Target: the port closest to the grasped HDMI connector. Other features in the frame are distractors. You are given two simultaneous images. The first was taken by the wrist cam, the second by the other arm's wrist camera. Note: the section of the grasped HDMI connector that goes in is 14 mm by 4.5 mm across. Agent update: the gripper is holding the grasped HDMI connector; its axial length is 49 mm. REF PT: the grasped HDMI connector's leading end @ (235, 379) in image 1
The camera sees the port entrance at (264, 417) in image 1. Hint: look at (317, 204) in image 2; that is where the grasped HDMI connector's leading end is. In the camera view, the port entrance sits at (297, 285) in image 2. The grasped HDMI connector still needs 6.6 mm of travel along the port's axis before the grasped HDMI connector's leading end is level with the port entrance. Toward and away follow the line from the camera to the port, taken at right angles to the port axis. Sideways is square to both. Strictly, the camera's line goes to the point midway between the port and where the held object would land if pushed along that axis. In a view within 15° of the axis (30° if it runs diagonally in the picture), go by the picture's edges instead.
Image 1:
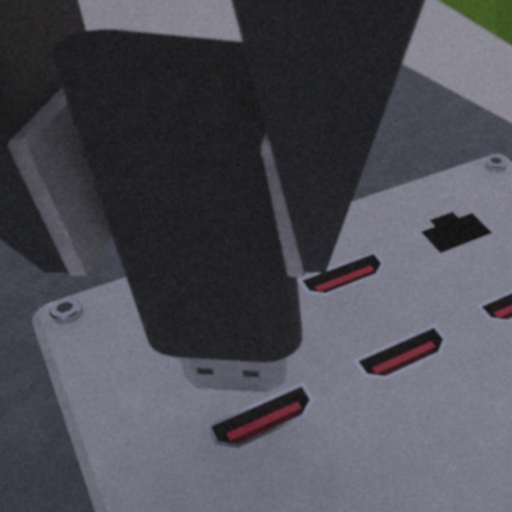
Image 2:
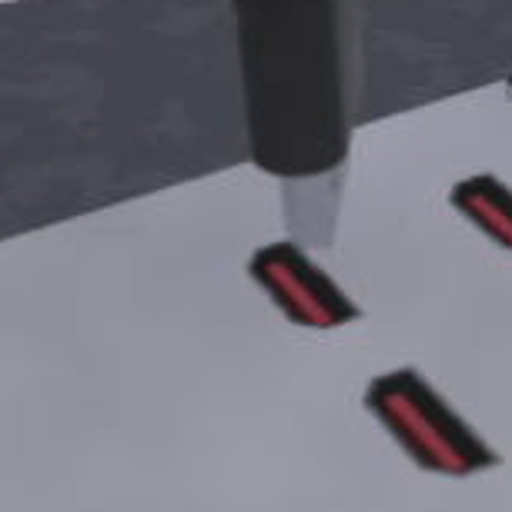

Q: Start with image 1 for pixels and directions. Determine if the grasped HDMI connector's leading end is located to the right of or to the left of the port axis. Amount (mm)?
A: Left, 2.3 mm

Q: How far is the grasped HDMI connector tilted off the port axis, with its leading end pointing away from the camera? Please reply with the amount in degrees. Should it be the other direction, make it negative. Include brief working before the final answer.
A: If it were straight, the grasped HDMI connector would be seen about 39° from end-on
It's seen about 39° from end-on
Its back end leans 39 - 39 = 0°
Answer: 0

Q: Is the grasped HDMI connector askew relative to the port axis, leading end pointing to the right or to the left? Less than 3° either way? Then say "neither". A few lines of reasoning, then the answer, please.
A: Leading end at (235, 379)
30 mm back along its center line: (200, 214)
If it were straight, that would be at (188, 216)
The difference has a component of 12.2 px to the right
At about 9.38 px/mm, that's 12.2 / 9.38 = 1.3 mm
Its back end leans asin(1.3 / 30) = 2° that way, so its leading end points to the left
Answer: neither

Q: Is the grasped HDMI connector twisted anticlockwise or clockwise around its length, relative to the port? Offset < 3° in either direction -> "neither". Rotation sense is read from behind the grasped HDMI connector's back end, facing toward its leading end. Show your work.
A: Across its leading end, its midline runs from (186, 376) to (285, 381)
Matched to the port, that would run from (187, 398) to (281, 361)
So it's rolled about 33° clockwise
Answer: Clockwise

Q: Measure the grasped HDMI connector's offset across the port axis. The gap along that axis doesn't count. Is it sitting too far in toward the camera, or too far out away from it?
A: Too far out away from it
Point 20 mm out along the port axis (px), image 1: (240, 329)
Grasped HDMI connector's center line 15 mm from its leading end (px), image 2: (303, 59)
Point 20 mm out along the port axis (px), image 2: (274, 92)
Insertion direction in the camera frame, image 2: [0.12, 0.81, 0.57]
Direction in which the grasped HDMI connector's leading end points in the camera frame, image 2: [0.11, 0.79, 0.60]
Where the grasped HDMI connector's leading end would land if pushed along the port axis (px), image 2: (323, 265)
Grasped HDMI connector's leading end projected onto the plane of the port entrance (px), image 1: (243, 405)

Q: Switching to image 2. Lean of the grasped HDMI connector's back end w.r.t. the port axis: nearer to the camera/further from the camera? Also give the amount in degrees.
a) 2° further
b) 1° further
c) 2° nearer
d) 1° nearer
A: c

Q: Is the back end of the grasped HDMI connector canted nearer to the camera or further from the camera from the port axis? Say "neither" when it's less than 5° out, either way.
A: neither

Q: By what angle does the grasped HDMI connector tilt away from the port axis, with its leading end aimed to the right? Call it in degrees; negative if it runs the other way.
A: -1

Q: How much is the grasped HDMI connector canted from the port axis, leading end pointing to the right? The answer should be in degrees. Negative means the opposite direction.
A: -1

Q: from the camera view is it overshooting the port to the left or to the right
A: to the right

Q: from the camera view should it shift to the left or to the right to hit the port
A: to the left
